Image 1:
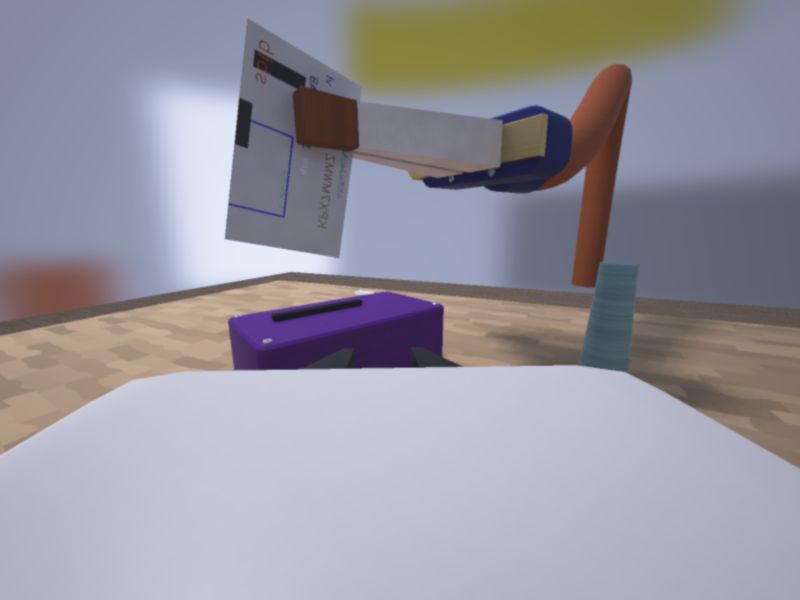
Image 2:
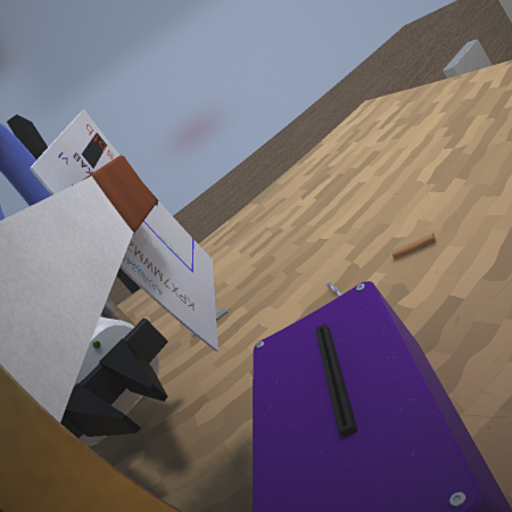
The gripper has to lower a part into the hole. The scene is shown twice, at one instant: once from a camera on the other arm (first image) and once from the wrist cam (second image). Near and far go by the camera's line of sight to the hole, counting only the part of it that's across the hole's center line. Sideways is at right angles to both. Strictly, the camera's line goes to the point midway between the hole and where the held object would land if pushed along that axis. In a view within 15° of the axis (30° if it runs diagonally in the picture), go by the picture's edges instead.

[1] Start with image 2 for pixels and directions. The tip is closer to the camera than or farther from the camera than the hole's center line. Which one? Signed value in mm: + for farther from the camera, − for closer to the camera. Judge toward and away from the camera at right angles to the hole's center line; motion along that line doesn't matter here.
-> 35.1
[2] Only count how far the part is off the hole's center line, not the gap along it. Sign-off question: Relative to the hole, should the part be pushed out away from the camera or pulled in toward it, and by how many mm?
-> In toward the camera, 35.1 mm
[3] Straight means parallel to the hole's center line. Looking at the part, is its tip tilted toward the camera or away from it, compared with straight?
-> away
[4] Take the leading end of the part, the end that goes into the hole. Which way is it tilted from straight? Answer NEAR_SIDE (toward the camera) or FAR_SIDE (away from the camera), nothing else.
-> FAR_SIDE
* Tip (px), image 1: [288, 249]
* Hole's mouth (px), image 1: [320, 306]
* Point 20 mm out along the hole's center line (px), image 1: [318, 273]
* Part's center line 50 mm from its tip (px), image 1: [301, 139]
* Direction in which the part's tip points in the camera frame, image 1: [-0.14, 0.99, 0.08]
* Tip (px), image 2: [214, 300]
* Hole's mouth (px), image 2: [330, 370]
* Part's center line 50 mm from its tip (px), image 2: [129, 214]
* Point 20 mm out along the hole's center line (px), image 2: [300, 339]
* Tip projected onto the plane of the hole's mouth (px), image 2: [267, 356]
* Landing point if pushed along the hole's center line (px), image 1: [294, 324]
